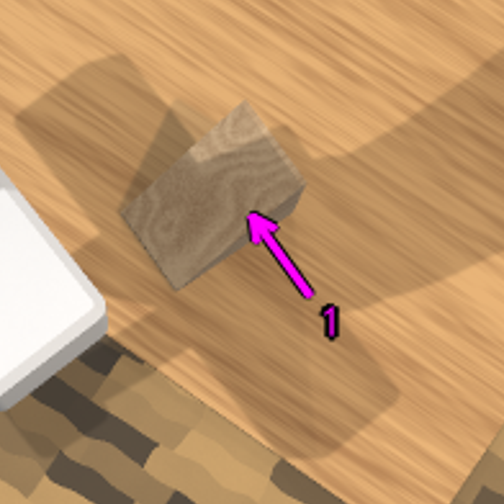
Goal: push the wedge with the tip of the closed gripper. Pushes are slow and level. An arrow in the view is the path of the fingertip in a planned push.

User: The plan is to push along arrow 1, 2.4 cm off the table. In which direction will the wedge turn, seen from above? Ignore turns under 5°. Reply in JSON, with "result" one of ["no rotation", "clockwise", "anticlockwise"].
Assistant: {"result": "no rotation"}

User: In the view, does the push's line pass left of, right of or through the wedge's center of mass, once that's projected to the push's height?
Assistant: Through it

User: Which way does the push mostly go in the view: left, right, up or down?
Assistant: up

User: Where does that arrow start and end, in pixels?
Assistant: From (308, 293) to (252, 217)
